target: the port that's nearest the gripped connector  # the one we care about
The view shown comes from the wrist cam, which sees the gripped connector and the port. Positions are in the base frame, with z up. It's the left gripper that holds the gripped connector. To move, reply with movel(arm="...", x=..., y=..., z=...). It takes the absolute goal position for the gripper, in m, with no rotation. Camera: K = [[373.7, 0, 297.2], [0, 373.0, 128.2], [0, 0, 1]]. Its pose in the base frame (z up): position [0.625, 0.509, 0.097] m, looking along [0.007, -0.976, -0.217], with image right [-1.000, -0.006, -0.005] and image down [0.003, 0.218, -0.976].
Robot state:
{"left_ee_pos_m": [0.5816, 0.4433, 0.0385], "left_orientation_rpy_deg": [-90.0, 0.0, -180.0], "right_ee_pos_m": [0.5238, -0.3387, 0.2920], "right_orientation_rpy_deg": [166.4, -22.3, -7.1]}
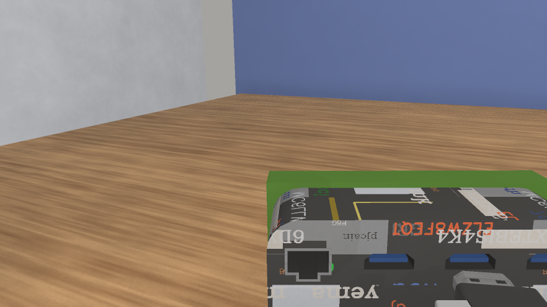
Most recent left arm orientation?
[-90.0, 0.0, -180.0]
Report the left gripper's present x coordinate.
0.5816 m
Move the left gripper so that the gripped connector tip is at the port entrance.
movel(arm="left", x=0.5790, y=0.4317, z=0.0364)
